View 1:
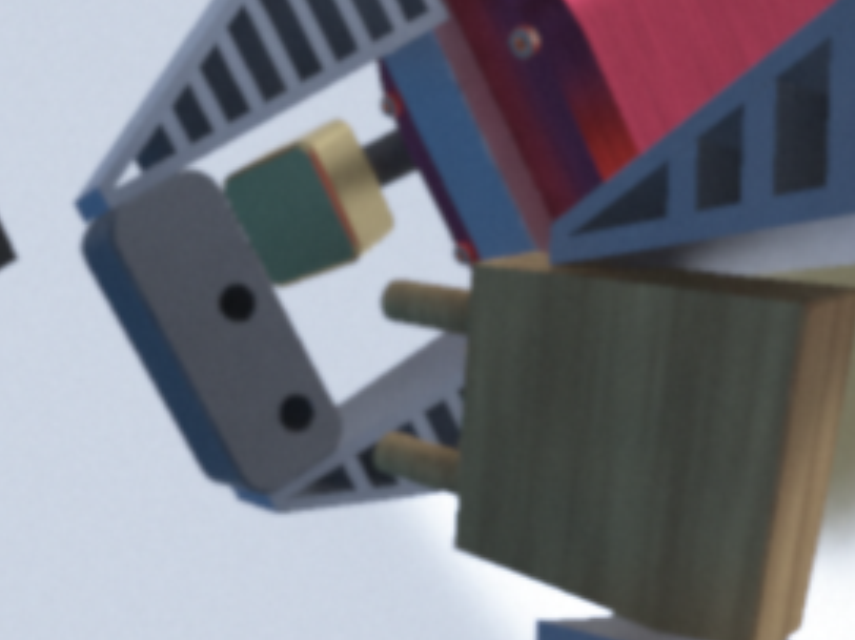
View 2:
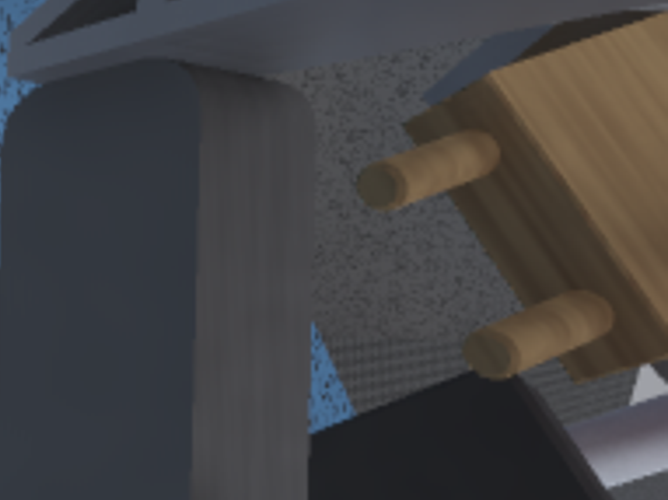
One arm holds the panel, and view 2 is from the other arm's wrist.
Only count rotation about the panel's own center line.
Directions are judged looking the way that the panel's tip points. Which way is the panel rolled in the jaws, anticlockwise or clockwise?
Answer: Anticlockwise

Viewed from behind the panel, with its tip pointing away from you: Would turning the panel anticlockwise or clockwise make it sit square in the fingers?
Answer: Clockwise

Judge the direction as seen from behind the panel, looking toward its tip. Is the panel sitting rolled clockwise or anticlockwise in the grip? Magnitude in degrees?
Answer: 14 degrees anticlockwise

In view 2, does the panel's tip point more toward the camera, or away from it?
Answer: Toward
